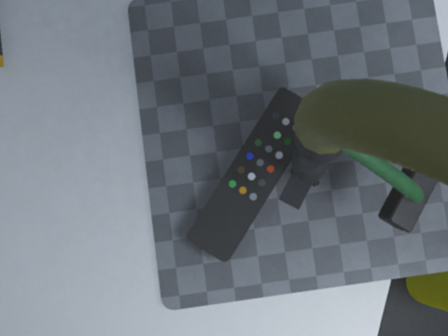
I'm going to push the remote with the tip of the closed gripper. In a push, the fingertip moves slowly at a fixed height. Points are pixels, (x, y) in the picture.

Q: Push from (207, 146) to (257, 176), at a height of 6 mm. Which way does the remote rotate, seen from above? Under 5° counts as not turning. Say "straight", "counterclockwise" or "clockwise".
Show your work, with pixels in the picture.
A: In the picture, it goes mostly right.
The center of mass is at (254, 174).
The push's line passes through the center of mass.
Pushing right, through the center of mass, slides it with almost no turn.
Answer: straight
